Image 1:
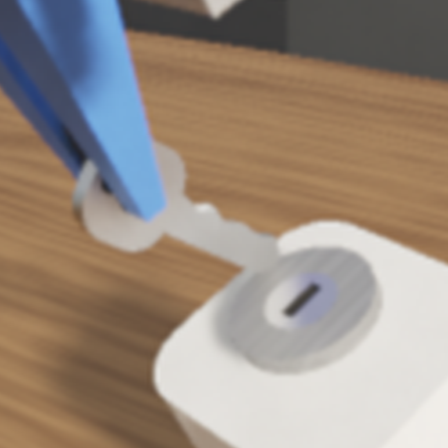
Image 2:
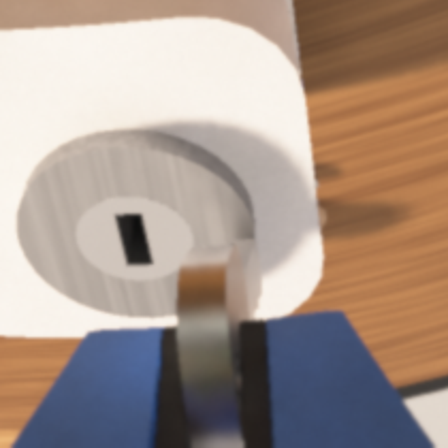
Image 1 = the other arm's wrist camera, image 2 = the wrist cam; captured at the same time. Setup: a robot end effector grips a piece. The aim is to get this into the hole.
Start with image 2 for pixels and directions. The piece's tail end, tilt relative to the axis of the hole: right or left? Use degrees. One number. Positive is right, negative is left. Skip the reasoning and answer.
-6
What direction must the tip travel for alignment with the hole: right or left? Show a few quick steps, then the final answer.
Tip at (250, 265), hole at (134, 240)
Gap along the axis ≈ 0.8 mm
Pushed straight in, it lands at (249, 261)
Its miss has a component of 116.4 px right
Scale that way ≈ 8.4 px/mm
Offset = 116.4 / 8.4 = 13.9 mm
=> Left
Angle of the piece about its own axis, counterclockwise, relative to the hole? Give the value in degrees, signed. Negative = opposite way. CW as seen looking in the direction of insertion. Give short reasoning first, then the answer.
Across its tip, its midline runs from (239, 266) to (260, 264)
Matched to the hole, that would run from (239, 266) to (260, 264)
So it's rolled about 0°
=> 0
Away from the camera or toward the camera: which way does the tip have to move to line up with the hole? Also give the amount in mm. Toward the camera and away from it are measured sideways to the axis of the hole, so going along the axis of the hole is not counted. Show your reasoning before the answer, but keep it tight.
Image 2: tip at (250, 265), hole at (134, 240)
Image 1: tip at (273, 256), hole at (301, 300)
Let g be the gap along the axis, d the offset away from image 2's camera, and s the offset to the right in image 2
s ≈ 13.9 mm
In image 2 it looks 1.7 mm out along the axis: 0.65 g + 0.76 d - 0.07 s = 1.7
In image 1 it looks -1.2 mm across the axis (right is positive): 0.96 d - 0.28 s = -1.2
Solving: g = 0.8 mm, d = 2.8 mm
=> Toward, 2.8 mm
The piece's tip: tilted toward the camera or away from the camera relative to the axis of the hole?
Away
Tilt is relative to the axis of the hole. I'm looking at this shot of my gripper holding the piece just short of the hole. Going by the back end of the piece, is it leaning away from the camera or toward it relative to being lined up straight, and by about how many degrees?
Toward the camera, 30°
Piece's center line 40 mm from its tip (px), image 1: (123, 187)
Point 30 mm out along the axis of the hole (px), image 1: (241, 175)
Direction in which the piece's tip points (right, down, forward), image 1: [0.62, 0.28, 0.73]
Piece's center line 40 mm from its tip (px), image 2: (219, 362)
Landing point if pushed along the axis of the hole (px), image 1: (275, 259)
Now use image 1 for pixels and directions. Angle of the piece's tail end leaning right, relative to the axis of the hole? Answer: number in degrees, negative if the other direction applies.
-26
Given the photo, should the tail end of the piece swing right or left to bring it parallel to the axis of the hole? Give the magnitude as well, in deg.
Right, 26°
